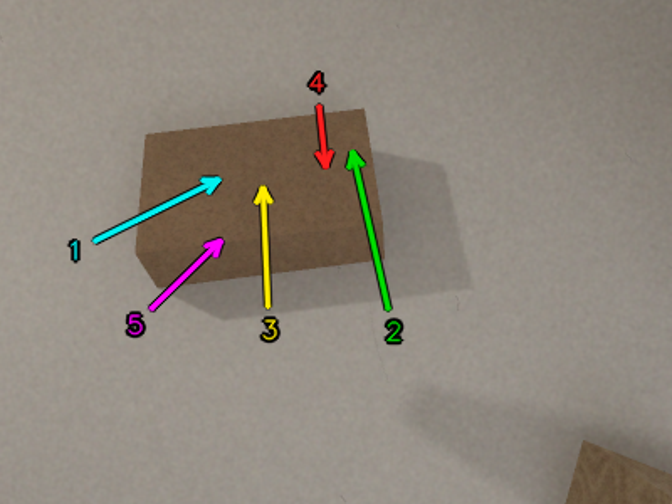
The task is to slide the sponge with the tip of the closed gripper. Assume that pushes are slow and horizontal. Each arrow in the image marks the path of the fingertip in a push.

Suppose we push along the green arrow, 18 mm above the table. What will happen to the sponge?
It slides, and turns counterclockwise by about 40° (seen from above).
